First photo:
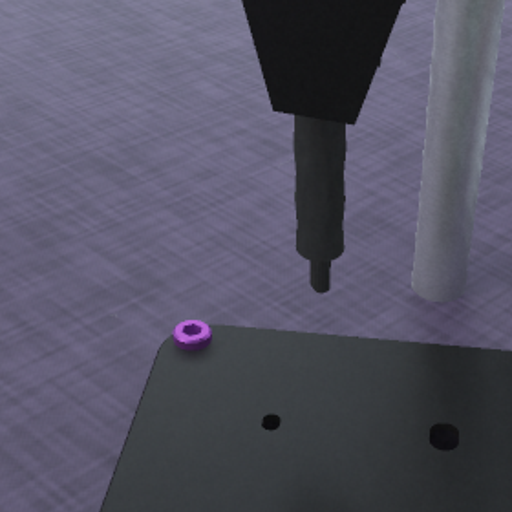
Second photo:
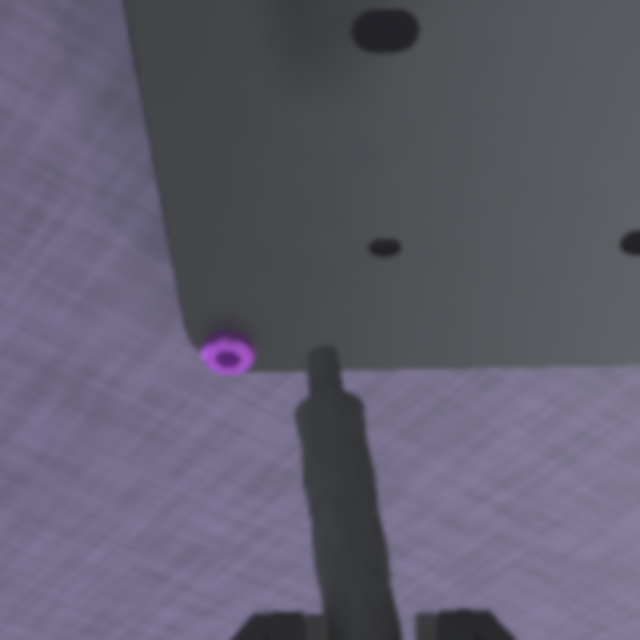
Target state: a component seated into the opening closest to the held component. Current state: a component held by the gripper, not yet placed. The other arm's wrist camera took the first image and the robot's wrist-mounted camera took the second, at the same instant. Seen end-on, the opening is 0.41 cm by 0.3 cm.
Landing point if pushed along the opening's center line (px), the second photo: (322, 203)

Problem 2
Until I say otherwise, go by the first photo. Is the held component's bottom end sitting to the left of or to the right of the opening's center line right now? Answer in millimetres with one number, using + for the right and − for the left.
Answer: 7.9
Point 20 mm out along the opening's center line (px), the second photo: (388, 373)
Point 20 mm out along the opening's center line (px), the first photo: (269, 326)
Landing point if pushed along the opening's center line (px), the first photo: (317, 397)
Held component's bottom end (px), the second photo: (320, 355)
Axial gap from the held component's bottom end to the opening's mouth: 23.4 mm

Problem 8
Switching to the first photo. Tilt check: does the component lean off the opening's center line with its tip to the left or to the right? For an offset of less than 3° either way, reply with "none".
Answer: none
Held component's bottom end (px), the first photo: (320, 285)
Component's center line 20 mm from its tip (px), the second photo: (343, 507)

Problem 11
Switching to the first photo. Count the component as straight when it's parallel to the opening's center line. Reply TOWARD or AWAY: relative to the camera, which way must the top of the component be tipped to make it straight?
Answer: AWAY

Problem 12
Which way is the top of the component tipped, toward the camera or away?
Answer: toward

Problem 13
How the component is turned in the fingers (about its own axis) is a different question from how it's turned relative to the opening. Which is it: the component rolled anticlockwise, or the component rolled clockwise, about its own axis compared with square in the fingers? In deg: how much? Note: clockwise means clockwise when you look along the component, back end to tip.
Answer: 29.8° anticlockwise
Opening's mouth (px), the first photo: (271, 422)

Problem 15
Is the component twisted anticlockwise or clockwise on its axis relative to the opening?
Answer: Anticlockwise

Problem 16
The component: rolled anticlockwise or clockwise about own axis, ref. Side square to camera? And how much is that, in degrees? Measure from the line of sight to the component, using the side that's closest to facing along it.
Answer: Unclear from this view: probably between 6.0° anticlockwise and 35.0° anticlockwise. A closer look or another angle would help.

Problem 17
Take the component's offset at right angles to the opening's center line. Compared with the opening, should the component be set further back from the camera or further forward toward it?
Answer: Further forward

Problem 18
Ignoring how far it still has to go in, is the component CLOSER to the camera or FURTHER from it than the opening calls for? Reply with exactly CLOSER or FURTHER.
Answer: FURTHER
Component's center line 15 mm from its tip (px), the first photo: (320, 208)
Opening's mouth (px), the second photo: (385, 247)
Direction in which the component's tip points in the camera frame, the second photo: [-0.12, -0.86, 0.50]

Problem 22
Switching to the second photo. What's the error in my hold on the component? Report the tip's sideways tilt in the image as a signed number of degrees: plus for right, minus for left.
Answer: -6.8°

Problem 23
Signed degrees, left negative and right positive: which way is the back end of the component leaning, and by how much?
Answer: +6.8°
